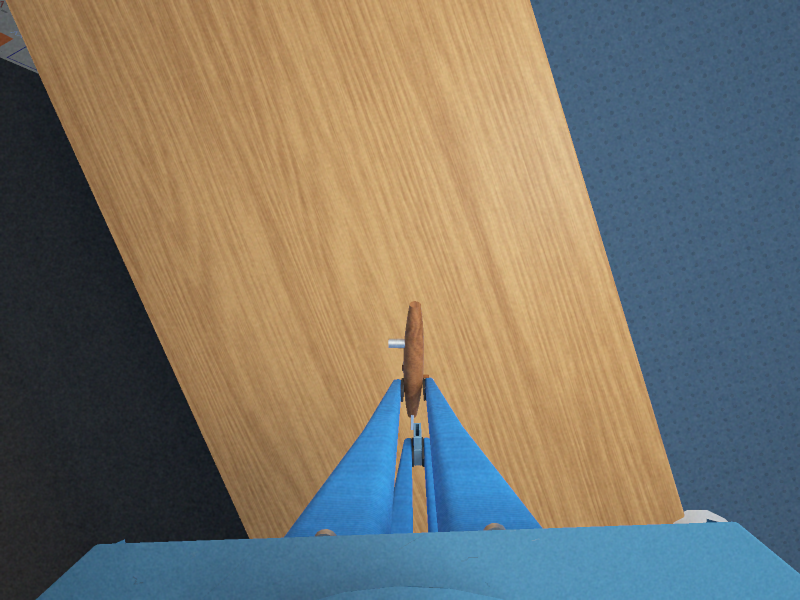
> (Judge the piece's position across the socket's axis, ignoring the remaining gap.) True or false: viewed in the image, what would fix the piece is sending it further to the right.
True
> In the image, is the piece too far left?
Yes
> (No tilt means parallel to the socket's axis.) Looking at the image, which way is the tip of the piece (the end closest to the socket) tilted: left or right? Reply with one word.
left
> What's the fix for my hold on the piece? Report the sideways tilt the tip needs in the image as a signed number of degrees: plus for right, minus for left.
2°
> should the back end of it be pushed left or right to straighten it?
left
